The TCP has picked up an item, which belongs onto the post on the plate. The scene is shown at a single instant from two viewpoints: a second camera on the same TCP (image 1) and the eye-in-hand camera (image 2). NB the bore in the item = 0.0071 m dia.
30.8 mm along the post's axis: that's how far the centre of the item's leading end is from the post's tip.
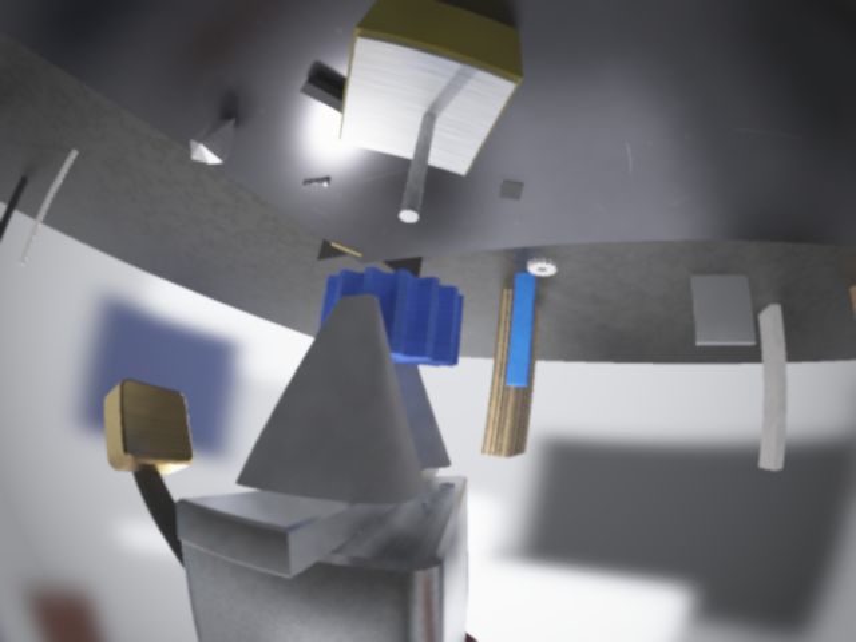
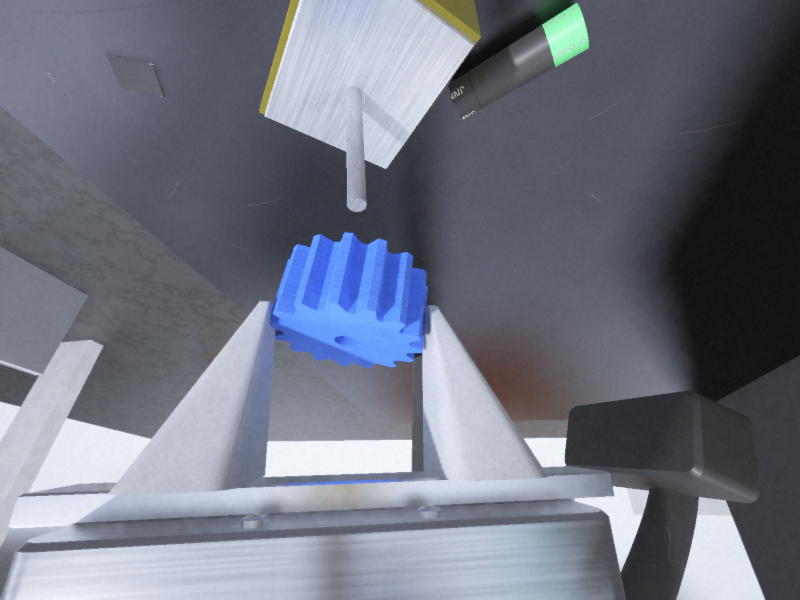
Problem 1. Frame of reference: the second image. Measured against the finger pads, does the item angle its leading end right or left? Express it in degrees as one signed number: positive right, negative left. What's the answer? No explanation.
8.3
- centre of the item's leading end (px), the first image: (394, 291)
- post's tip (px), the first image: (408, 216)
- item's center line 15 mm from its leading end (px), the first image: (388, 338)
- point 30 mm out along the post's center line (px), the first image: (395, 289)
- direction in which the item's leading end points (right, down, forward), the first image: [0.10, -0.98, 0.20]
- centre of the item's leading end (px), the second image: (358, 279)
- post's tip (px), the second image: (356, 205)
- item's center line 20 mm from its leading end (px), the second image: (347, 337)
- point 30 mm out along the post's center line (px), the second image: (358, 276)
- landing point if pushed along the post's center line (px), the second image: (356, 205)
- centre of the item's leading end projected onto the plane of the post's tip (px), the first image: (408, 216)

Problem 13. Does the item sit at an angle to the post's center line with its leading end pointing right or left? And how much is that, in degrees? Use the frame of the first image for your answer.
left, 2.6°

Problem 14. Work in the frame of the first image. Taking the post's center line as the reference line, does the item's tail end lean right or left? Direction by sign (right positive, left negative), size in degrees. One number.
2.6
